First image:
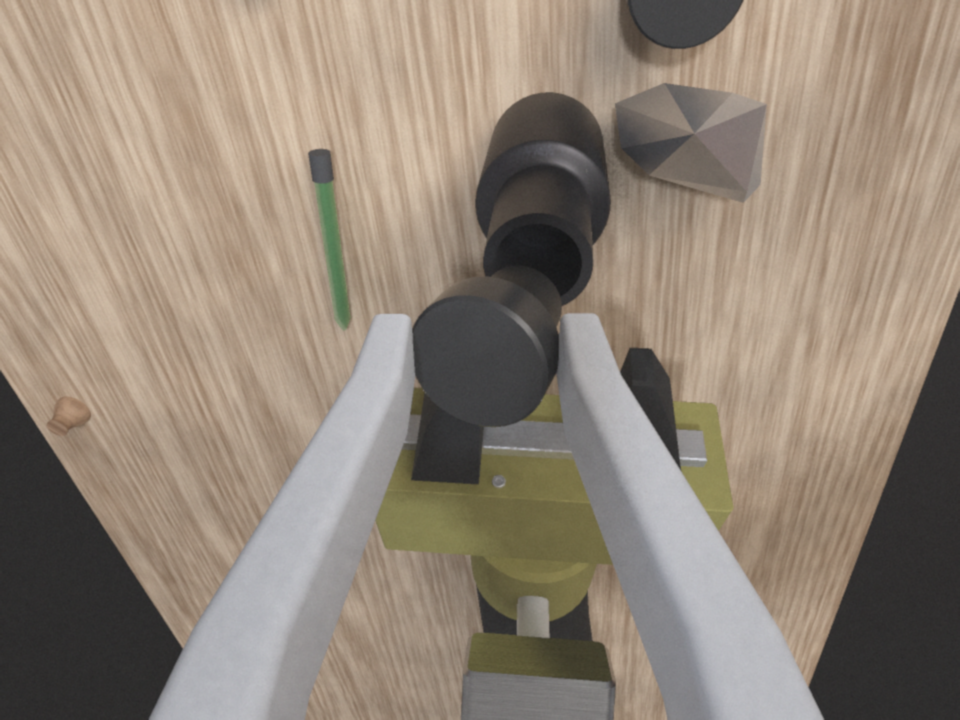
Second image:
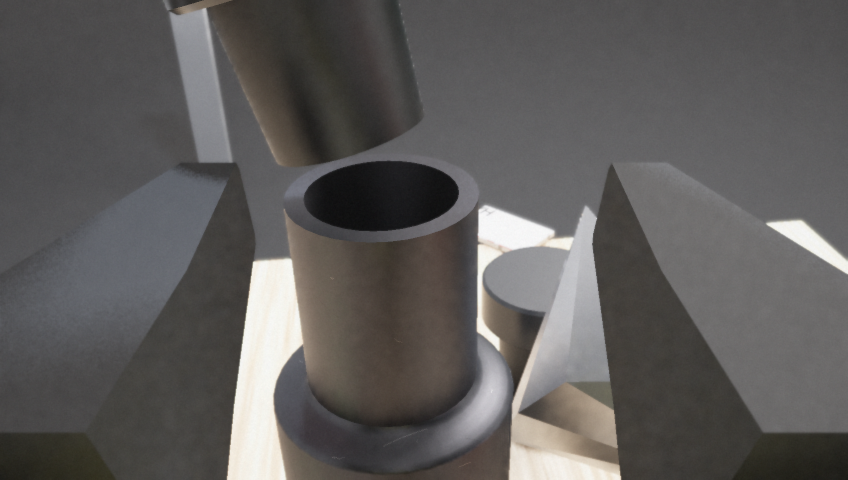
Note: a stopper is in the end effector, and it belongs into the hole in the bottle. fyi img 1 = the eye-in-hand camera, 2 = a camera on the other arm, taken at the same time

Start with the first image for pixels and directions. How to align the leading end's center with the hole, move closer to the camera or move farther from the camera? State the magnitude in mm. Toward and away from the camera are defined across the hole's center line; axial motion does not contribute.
Closer, 6.5 mm
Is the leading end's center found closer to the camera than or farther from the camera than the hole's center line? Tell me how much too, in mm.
Farther, 6.5 mm
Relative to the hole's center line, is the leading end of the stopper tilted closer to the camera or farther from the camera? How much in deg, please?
Farther, 6°
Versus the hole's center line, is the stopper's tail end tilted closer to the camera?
Yes
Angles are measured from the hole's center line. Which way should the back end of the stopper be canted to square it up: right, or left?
It should be canted right.
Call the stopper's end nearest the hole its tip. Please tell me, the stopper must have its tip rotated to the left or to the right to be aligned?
To the left.
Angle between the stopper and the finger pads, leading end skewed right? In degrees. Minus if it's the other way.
20
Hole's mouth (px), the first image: (537, 264)
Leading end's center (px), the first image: (521, 304)
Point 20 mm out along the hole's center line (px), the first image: (535, 298)
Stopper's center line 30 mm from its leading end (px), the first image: (487, 349)
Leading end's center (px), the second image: (350, 135)
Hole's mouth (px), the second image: (381, 192)
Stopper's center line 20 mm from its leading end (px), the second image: (307, 9)
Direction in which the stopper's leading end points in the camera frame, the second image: [0.28, 0.88, 0.39]
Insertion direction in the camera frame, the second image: [0.03, 0.86, 0.51]
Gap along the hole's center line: 13.6 mm
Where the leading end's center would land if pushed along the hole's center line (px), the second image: (356, 210)
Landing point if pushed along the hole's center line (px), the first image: (524, 281)
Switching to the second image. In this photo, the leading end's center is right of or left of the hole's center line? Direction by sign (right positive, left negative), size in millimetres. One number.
-4.5
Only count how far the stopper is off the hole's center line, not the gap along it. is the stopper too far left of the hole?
yes
